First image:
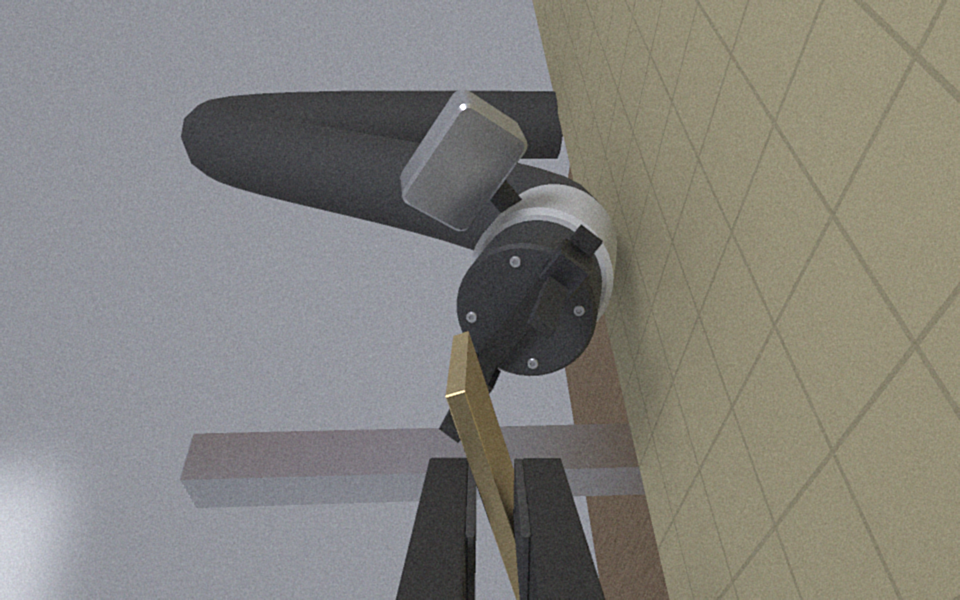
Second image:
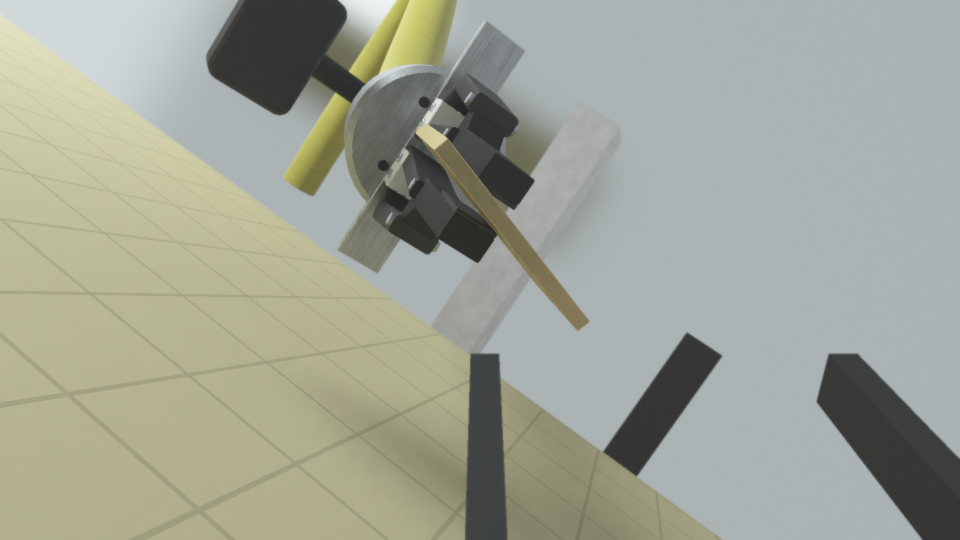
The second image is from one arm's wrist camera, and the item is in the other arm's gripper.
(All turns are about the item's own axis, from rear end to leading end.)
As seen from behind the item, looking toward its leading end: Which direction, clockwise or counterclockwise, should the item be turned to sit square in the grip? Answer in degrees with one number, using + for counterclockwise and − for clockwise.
-17

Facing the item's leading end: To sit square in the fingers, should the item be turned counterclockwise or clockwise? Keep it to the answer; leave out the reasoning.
counterclockwise

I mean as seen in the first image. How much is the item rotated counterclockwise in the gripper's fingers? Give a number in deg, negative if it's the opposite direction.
17
